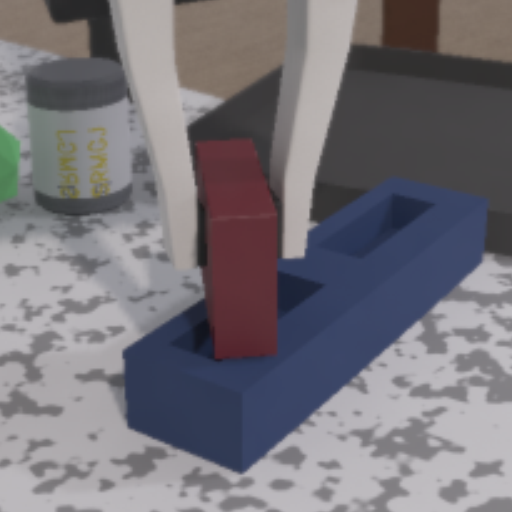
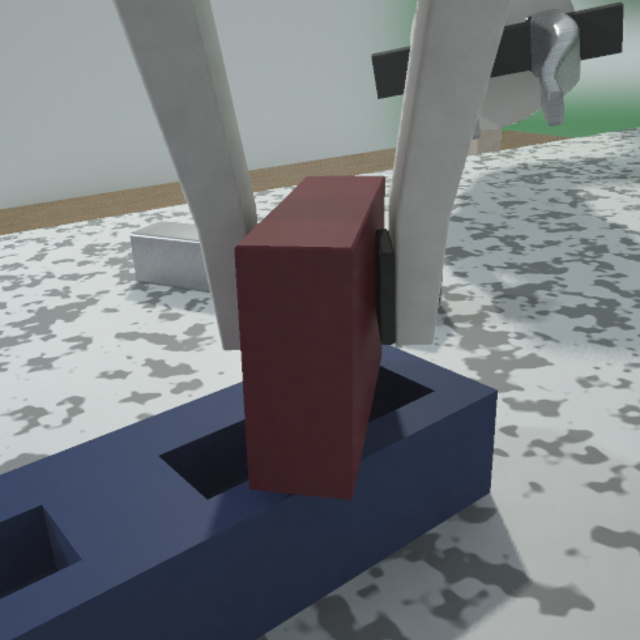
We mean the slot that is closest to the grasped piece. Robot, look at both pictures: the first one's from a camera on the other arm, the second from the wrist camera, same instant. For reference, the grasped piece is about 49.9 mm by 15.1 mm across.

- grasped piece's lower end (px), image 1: (235,307)
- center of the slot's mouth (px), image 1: (250,313)
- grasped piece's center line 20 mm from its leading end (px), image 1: (234,238)
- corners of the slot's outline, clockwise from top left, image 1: (167,344), (277,270), (326,284), (219,362)
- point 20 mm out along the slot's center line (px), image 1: (250,243)
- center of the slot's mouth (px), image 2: (304,421)
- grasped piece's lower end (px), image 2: (326,412)
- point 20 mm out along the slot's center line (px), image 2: (299,318)
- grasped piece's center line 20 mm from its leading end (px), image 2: (325,306)
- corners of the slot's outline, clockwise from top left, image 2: (158,455), (376,363), (435,390), (207,500)
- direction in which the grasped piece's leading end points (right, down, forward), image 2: [0.04, 0.93, 0.37]
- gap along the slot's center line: 1.9 mm
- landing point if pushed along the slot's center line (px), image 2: (327,422)
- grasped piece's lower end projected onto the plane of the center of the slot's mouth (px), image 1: (235,314)

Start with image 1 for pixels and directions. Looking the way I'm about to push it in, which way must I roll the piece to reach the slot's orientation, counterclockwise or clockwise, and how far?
Clockwise, 40°.

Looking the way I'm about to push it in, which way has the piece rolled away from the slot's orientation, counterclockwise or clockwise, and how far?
Counterclockwise, 40°.

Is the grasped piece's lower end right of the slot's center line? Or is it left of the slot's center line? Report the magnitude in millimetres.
3.9 mm left

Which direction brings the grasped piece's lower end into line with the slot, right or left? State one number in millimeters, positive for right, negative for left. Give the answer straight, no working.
3.9

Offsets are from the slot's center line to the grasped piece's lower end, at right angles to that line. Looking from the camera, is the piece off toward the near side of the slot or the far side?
Near side

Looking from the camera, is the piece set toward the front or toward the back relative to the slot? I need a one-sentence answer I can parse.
It is set toward the front.

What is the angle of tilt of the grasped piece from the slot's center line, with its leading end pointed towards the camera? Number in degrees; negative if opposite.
-1

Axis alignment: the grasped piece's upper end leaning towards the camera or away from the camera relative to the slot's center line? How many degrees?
1° towards

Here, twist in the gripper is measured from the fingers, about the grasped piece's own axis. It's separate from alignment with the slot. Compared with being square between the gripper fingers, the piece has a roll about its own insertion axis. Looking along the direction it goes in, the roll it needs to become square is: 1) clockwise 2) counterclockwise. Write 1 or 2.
2

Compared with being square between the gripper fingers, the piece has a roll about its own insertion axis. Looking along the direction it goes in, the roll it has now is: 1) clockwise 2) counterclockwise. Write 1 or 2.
1

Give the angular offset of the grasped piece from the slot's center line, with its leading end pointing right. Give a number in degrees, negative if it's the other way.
1

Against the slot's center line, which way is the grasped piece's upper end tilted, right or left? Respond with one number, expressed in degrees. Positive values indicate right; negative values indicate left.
-1

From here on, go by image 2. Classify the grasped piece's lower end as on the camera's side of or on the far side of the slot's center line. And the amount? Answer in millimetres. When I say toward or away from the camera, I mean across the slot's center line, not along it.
0.5 mm to the camera's side

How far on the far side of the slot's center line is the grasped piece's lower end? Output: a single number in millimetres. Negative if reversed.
-0.5
